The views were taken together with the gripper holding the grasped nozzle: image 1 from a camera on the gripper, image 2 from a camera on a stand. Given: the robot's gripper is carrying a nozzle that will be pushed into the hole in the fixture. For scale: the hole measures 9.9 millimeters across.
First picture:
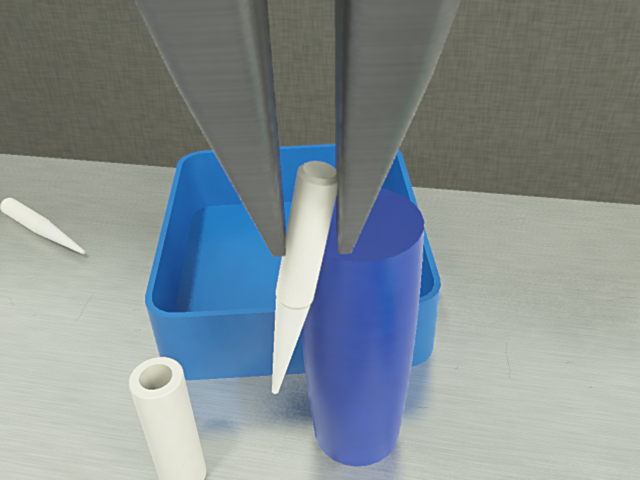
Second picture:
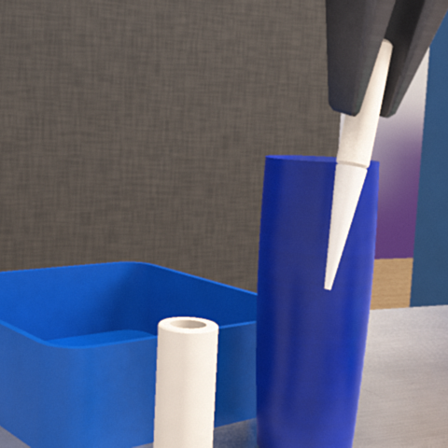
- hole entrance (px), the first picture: (155, 376)
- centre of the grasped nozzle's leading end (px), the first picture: (275, 391)
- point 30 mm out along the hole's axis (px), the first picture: (134, 302)
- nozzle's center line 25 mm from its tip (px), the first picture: (288, 324)
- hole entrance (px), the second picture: (188, 324)
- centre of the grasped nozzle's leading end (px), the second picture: (327, 289)
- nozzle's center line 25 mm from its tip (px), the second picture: (345, 199)
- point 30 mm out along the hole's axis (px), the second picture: (193, 211)
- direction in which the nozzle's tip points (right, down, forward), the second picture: [-0.20, 0.98, 0.00]
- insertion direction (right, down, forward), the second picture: [-0.04, 0.99, 0.13]
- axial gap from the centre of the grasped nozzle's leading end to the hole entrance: 9.1 mm
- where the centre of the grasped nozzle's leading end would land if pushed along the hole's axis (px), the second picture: (325, 321)
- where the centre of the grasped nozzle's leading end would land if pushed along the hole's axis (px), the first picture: (277, 412)
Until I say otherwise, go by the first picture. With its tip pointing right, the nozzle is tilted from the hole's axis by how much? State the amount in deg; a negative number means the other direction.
-11
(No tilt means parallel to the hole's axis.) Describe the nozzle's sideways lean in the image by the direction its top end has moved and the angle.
Right, 11°
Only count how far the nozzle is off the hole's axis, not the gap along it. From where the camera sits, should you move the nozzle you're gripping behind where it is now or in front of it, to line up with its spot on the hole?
Behind
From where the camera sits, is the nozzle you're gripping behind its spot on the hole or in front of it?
In front
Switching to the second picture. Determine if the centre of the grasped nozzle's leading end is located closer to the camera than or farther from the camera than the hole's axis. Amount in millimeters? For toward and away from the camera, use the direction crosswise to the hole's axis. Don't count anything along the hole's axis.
13.3 mm farther
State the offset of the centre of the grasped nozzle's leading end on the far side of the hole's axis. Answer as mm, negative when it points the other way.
+13.3
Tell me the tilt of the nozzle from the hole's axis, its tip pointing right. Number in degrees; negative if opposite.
-8
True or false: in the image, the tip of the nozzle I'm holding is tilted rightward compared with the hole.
False
